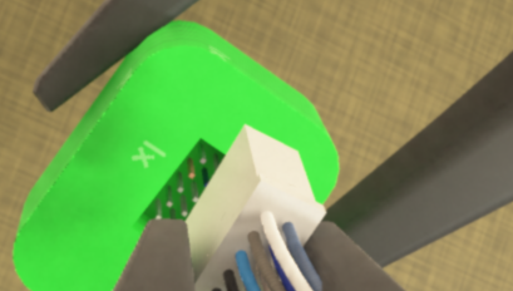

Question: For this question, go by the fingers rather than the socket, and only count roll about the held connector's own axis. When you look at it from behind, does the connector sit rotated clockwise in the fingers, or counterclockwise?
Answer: clockwise
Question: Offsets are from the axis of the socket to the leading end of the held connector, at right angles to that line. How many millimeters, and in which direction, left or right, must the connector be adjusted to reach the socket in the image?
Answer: 7.5 mm, left
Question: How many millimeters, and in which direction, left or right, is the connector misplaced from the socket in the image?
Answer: 7.5 mm, right
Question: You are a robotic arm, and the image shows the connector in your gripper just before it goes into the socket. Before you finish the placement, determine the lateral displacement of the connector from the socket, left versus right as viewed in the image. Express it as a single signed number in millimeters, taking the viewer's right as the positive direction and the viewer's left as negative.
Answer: +7.5 mm
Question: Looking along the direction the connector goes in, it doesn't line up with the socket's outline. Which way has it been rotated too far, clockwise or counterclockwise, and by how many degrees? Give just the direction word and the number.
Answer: counterclockwise 7
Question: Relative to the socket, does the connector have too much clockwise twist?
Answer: No.
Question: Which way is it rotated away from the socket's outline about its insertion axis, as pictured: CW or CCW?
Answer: CCW
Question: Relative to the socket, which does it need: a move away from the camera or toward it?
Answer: away
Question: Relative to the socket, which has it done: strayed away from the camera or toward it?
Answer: toward
